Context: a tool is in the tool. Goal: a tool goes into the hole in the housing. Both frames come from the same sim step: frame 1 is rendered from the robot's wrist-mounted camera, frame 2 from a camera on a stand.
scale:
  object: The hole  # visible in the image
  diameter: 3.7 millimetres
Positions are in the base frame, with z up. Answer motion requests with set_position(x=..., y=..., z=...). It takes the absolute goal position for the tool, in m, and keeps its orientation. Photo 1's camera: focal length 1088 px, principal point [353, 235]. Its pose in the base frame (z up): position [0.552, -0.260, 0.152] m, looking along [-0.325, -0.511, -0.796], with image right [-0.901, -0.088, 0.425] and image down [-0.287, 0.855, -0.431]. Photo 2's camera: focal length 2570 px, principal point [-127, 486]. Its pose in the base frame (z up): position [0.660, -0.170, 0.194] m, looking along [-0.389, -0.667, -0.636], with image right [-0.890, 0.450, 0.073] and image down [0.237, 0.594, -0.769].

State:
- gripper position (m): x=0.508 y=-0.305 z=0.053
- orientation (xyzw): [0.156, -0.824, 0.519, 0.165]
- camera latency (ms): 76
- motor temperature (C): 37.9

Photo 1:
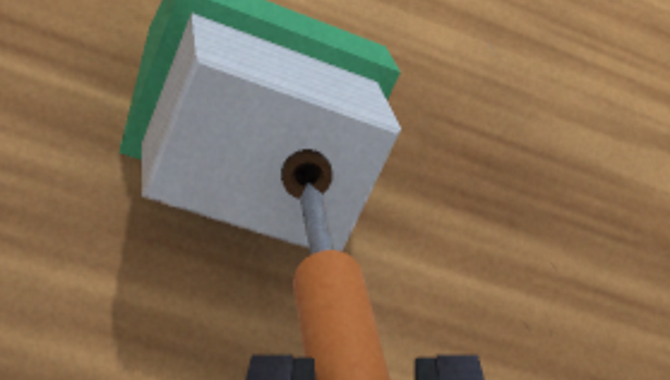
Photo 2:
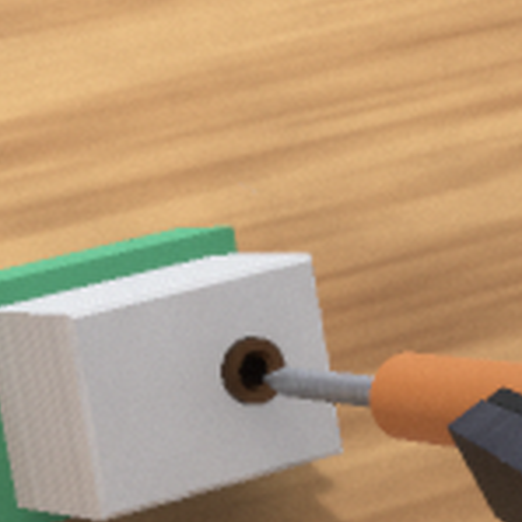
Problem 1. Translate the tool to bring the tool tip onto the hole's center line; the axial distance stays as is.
set_position(x=0.509, y=-0.306, z=0.054)
